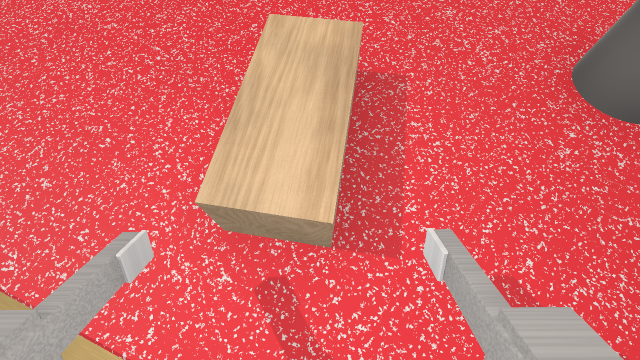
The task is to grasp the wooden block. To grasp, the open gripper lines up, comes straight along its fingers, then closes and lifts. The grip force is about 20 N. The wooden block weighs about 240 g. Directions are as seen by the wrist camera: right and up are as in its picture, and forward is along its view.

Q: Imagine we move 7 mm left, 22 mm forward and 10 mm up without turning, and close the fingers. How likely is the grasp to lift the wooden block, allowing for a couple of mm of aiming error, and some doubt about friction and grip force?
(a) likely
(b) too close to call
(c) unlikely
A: b

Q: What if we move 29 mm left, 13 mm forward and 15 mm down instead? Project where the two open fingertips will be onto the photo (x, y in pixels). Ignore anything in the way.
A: [103, 269] and [349, 267]

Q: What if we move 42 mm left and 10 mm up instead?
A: [45, 217] and [318, 214]

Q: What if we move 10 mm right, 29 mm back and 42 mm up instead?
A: [127, 123] and [493, 119]
